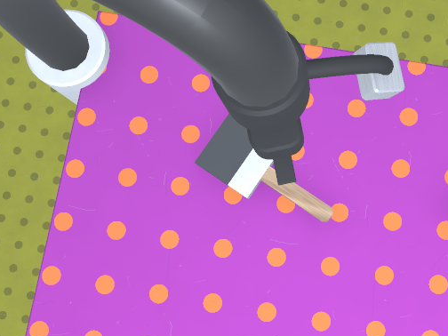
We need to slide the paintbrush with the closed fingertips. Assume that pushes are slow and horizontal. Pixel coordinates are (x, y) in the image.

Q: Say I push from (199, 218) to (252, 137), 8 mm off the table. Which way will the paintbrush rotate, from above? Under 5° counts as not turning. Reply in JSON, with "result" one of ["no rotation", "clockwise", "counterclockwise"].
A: {"result": "clockwise"}
